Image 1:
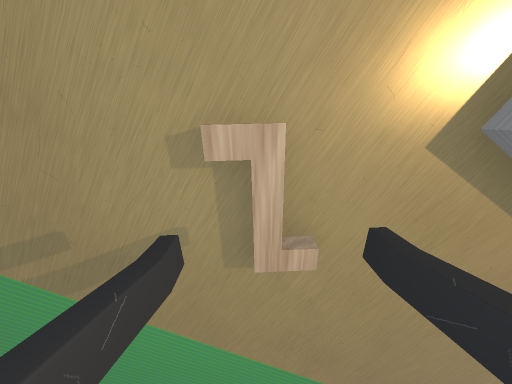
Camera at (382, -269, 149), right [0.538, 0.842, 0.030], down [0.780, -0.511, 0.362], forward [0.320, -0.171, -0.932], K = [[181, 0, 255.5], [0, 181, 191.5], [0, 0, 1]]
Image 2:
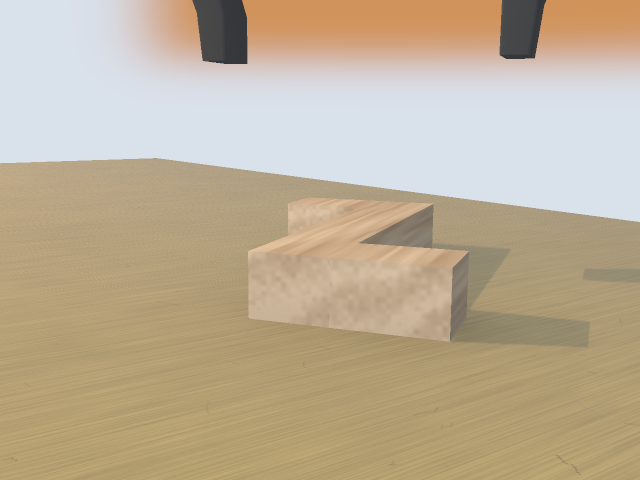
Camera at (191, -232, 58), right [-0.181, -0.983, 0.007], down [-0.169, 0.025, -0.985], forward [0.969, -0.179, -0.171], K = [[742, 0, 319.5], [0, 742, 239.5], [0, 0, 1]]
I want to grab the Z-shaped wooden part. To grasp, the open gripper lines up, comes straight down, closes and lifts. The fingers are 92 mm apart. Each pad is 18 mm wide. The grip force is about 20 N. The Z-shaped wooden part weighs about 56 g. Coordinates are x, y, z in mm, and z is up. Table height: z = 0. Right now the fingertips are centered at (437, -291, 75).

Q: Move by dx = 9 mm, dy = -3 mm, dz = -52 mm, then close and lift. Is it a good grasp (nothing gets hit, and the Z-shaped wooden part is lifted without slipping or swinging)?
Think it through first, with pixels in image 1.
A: Open fingertips: (209, 216) and (326, 211)
Their height above the table: 23 mm
Way in: clear.
Between the pads: nothing. They close 3 mm short of it.
Answer: No
